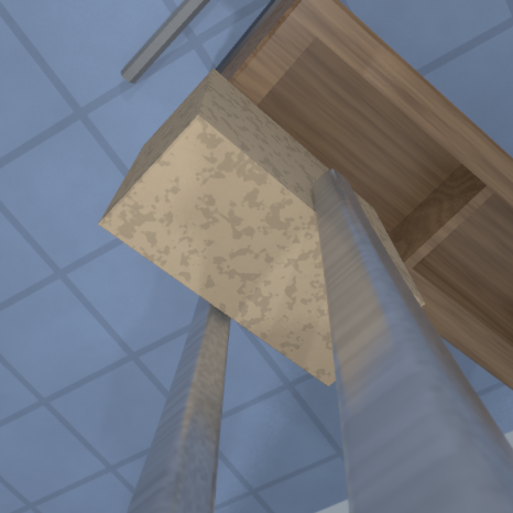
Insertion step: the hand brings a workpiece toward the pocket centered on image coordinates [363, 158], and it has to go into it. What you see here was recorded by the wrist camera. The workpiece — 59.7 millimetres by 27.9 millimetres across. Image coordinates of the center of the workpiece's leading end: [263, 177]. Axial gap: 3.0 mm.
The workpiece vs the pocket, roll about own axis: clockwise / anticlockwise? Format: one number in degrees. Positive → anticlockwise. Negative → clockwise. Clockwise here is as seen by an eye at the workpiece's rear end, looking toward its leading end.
-3
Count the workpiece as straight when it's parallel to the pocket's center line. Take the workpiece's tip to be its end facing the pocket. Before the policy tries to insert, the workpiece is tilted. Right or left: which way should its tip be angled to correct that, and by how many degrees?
Right, 3 degrees
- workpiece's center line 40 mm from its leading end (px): [270, 262]
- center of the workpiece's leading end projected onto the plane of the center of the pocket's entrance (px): [263, 173]
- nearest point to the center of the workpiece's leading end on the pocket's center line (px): [365, 163]
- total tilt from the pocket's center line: 3°
